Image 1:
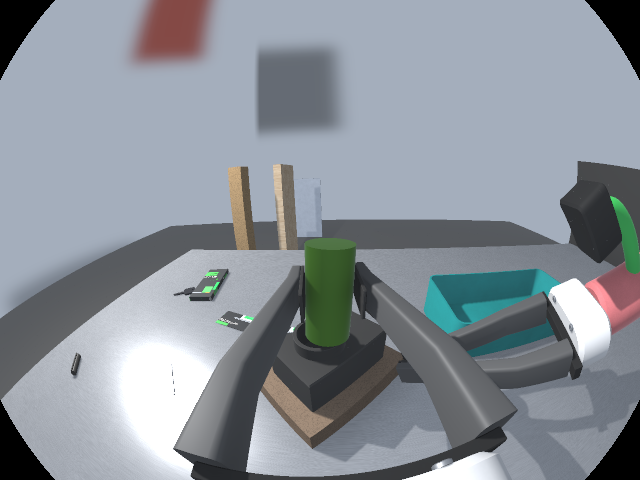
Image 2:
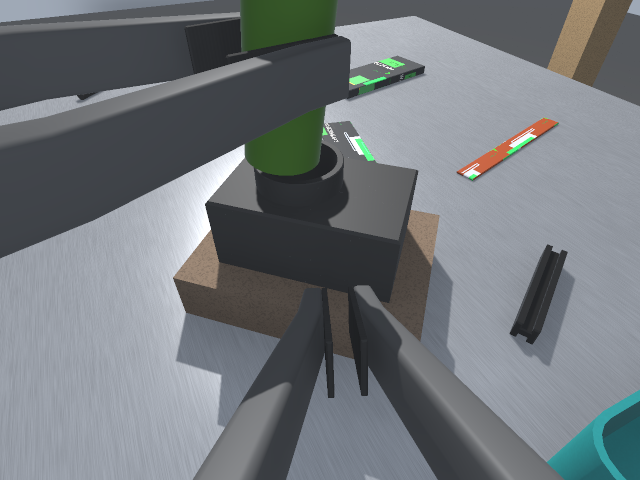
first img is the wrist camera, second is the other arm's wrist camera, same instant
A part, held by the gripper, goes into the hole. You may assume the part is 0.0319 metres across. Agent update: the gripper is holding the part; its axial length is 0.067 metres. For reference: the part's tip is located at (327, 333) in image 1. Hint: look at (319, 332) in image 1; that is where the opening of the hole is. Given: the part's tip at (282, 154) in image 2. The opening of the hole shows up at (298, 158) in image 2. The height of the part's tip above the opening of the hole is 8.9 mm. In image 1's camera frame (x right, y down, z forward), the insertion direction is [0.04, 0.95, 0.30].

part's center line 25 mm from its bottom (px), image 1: (328, 303)
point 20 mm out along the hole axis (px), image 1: (318, 312)
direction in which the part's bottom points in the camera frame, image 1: [-0.02, 0.98, 0.22]
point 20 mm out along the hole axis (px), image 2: (297, 117)
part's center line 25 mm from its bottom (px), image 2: (285, 97)
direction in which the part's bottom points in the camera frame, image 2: [-0.11, 0.72, 0.68]
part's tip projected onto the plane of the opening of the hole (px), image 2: (283, 172)
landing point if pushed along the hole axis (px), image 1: (327, 341)
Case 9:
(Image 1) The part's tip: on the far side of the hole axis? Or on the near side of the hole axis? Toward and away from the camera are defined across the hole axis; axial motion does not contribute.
near side
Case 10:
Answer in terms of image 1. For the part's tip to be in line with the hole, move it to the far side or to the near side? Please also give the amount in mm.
11.3 mm to the far side
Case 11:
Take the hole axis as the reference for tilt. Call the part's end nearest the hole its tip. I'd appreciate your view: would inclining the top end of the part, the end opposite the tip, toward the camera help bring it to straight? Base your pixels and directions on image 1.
Yes
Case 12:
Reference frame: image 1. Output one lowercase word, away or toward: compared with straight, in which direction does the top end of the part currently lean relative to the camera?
away
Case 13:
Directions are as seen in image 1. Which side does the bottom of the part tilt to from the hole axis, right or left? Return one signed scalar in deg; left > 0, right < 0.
3
